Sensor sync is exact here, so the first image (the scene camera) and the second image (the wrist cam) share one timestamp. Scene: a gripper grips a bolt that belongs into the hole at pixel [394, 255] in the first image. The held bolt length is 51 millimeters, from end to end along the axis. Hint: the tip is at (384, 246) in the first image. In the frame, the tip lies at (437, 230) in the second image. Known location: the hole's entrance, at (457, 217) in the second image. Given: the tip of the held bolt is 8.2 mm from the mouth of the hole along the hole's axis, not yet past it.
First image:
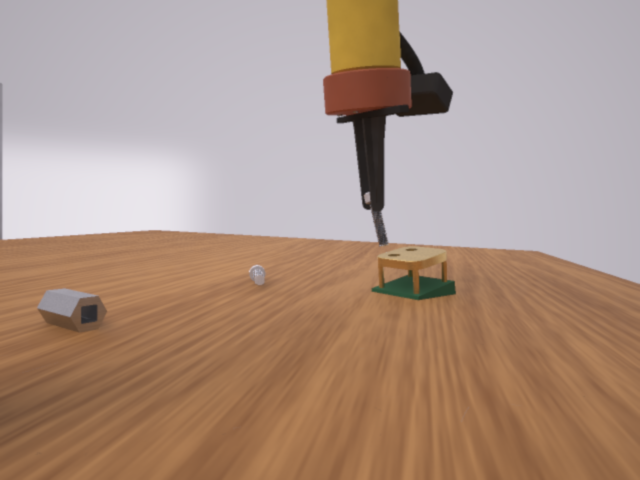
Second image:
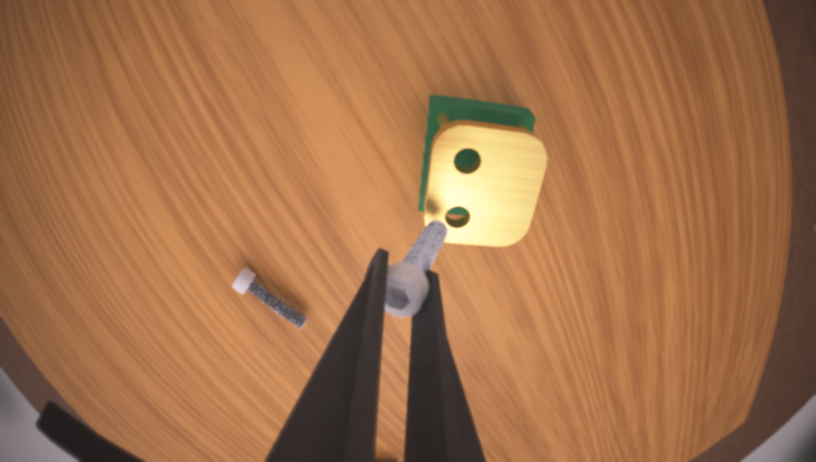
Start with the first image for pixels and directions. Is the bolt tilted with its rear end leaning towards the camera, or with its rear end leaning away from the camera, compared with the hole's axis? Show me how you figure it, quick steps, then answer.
If it were straight, the bolt would be seen about 79° from end-on
It's seen about 94° from end-on
Its rear end leans 94 - 79 = 15° away from the camera, so its tip points towards the camera
=> Away
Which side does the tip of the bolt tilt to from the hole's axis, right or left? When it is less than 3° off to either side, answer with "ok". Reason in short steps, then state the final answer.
Tip at (384, 246)
30 mm back along its center line: (376, 214)
If it were straight, that would be at (382, 213)
The difference has a component of 5.7 px left
At about 1.1 px/mm, that's 5.7 / 1.1 = 5.2 mm
Its rear end leans asin(5.2 / 30) = 10° that way, so its tip points right
=> Right
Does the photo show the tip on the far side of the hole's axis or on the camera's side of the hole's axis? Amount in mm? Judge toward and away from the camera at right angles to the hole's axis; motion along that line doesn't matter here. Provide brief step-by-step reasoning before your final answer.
The first image: tip at (384, 246), hole at (394, 255)
The second image: tip at (437, 230), hole at (457, 217)
Let g be the gap along the axis, d the offset away from the first image's camera, and s the offset to the right in the first image
s ≈ -8.7 mm
In the first image it looks 8.8 mm out along the axis: 0.98 g + 0.21 d = 8.8
In the second image it looks 3.7 mm out along the axis: 0.51 g - 0.81 d - 0.29 s = 3.7
Solving: g = 8.2 mm, d = 3.7 mm
=> Far side, 3.7 mm
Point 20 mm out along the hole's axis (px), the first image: (393, 233)
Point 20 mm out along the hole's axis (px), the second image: (462, 243)
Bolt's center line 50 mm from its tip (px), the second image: (396, 297)
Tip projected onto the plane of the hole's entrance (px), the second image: (436, 220)
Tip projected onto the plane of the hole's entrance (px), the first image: (384, 254)
